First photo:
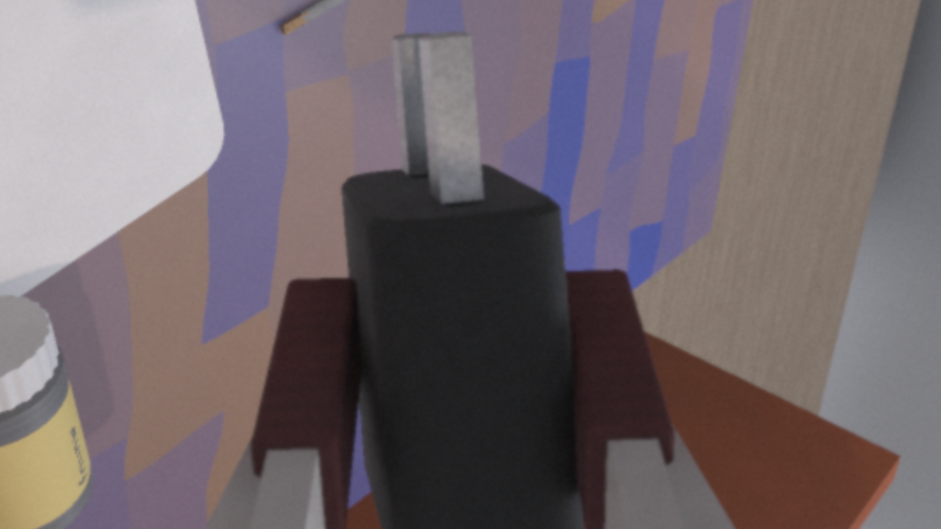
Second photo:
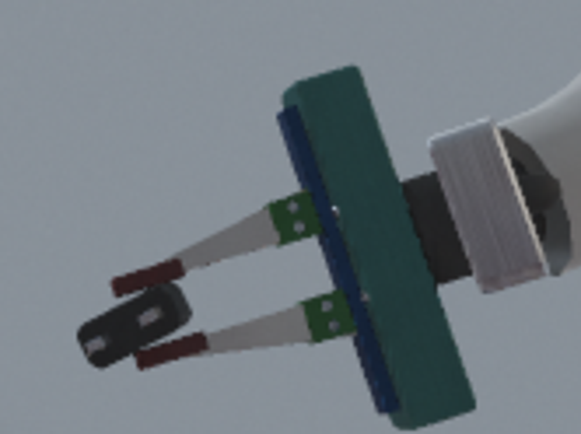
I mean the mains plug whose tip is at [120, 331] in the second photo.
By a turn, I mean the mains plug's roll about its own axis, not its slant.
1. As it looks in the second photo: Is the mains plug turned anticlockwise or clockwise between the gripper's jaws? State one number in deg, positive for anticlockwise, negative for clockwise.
+10
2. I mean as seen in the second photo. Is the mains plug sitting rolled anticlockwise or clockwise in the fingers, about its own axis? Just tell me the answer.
Anticlockwise
